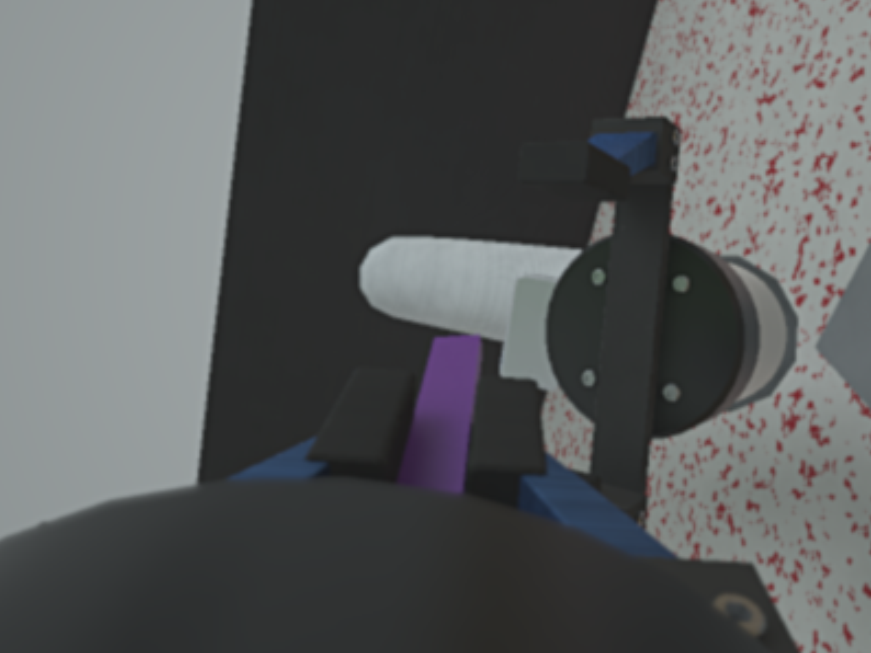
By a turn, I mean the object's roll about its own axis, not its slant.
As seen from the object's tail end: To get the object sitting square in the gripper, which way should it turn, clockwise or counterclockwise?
clockwise
